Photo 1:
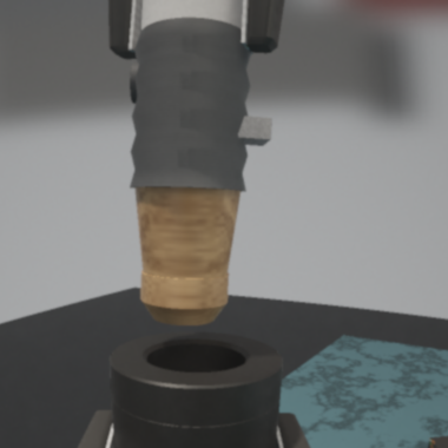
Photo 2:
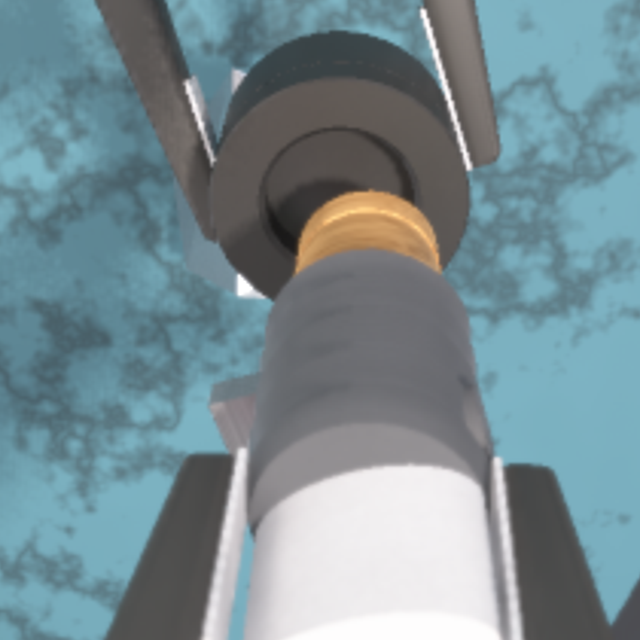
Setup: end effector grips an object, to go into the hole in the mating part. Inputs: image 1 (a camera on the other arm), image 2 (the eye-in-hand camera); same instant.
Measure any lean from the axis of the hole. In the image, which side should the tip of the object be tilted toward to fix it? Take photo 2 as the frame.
Left
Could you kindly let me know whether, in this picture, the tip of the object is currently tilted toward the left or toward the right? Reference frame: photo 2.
The tip is tilted toward the right.
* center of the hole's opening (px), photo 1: (196, 354)
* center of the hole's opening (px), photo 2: (339, 204)
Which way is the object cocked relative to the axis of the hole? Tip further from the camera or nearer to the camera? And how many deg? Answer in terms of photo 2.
0.1 degrees further
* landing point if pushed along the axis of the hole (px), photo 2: (366, 221)
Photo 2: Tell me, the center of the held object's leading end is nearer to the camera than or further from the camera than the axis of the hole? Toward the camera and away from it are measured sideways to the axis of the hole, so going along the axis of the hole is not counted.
further
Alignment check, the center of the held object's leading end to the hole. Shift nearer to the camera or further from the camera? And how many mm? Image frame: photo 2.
2.7 mm nearer
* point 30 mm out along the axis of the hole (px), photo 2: (341, 309)
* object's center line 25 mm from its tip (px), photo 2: (368, 337)
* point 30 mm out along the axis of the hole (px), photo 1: (198, 203)
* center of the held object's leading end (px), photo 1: (183, 317)
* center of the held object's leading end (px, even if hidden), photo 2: (368, 242)
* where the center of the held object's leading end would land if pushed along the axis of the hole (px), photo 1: (183, 348)
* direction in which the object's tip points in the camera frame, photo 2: [0.00, -0.49, 0.87]
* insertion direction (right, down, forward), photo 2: [-0.03, -0.49, 0.87]
